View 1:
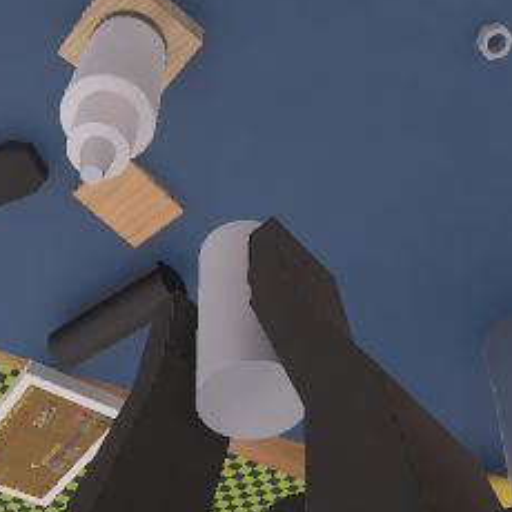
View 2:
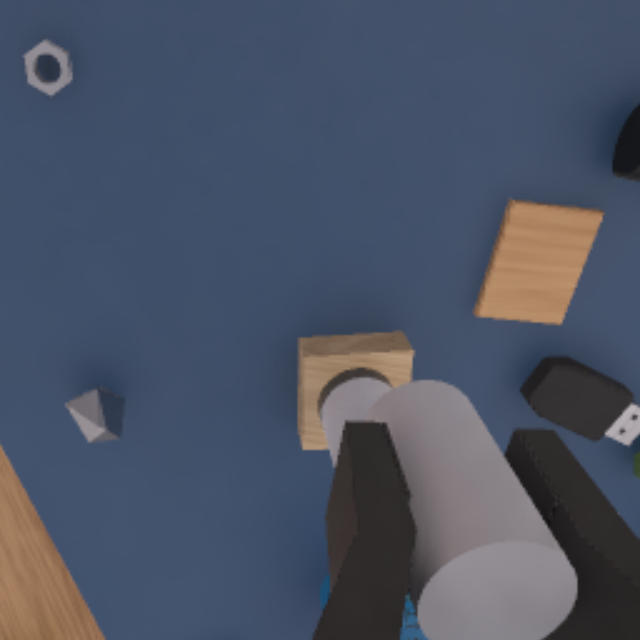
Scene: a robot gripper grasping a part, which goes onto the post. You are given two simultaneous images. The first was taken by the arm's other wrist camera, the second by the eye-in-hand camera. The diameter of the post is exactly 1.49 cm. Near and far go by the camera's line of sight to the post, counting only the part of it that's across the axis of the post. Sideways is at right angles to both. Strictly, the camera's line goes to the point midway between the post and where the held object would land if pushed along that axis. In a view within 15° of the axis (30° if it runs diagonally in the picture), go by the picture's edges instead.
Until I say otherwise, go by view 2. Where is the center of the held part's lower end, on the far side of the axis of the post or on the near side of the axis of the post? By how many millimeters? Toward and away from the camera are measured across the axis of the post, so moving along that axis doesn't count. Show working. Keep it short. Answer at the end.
View 2: leading end at (417, 431), post at (423, 580)
View 1: leading end at (244, 257), post at (91, 175)
Let g be the gap along the axis, d the offset away from view 2's camera, and s the offset to the right in view 2
s ≈ 9.4 mm
In view 2 it looks -24.1 mm out along the axis: 0.7 g + 0.71 d - 0.03 s = -24.1
In view 1 it looks 36.0 mm across the axis (right is positive): -1.0 d + 0.07 s = 36.0
Solving: g = 1.8 mm, d = -35.3 mm
Answer: Near side, 35.3 mm
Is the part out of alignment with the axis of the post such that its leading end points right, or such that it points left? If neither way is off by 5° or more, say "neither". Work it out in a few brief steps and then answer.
Leading end at (417, 431)
30 mm back along its center line: (467, 540)
If it were straight, that would be at (470, 540)
The difference has a component of 2.5 px left
At about 7.51 px/mm, that's 2.5 / 7.51 = 0.3 mm
Its rear end leans asin(0.3 / 30) = 1° that way, so its leading end points right
Answer: neither
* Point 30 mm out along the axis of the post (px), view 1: (64, 263)
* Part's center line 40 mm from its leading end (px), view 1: (253, 391)
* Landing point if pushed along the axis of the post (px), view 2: (414, 425)
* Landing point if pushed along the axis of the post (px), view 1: (243, 251)
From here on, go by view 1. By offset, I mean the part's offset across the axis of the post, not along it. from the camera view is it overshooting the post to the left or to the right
to the right
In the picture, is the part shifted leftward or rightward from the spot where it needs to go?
It's shifted rightward.
